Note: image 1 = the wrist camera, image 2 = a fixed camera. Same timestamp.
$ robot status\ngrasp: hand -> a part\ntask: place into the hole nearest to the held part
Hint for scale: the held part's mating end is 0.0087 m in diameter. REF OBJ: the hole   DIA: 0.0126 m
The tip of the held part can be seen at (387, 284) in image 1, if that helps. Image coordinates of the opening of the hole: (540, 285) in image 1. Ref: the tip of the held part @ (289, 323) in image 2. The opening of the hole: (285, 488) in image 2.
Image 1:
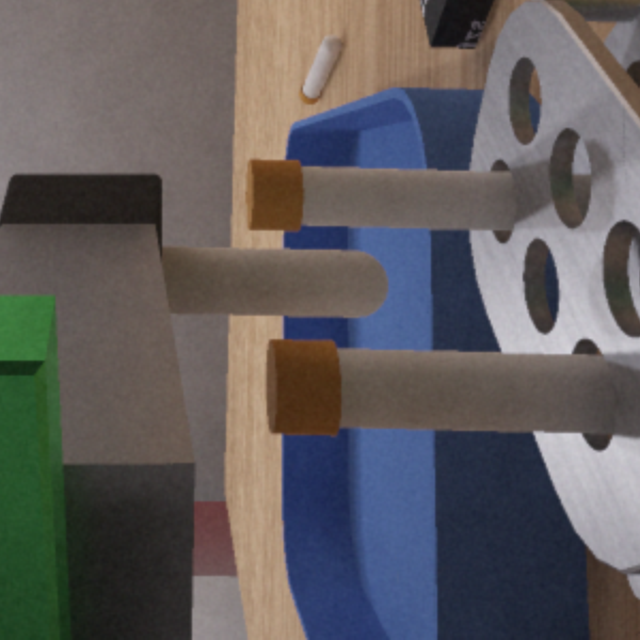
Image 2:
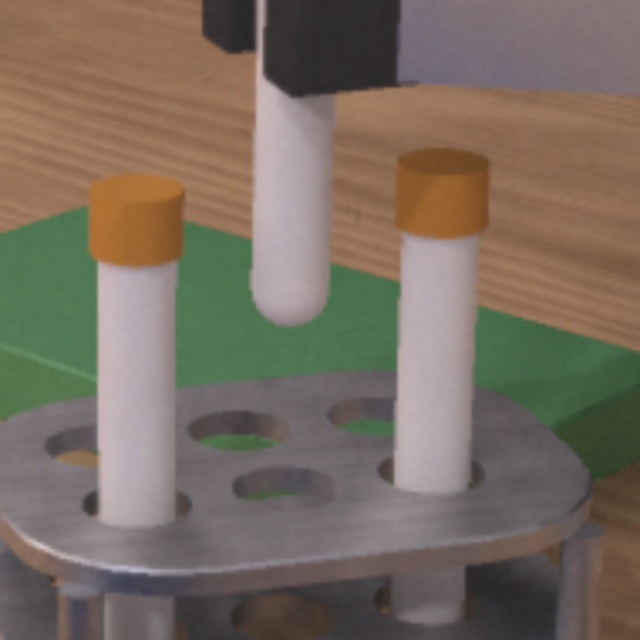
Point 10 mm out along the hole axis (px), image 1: (466, 283)
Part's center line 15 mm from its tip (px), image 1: (276, 282)
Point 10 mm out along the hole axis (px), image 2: (287, 408)
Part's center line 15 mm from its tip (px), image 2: (292, 197)
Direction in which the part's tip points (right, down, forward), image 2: [0.00, 0.95, 0.32]
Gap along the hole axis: 21 mm
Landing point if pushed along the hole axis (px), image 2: (285, 490)
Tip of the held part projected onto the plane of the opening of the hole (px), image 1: (538, 288)

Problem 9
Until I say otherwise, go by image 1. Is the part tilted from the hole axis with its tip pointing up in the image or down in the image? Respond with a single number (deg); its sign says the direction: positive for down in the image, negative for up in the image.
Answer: 0

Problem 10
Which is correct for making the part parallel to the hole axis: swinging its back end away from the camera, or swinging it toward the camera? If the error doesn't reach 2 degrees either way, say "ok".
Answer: ok

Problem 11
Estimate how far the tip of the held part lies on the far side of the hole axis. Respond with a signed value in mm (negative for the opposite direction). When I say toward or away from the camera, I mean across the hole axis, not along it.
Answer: 1

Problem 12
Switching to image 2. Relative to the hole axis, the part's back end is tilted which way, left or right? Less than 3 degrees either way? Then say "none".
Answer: none
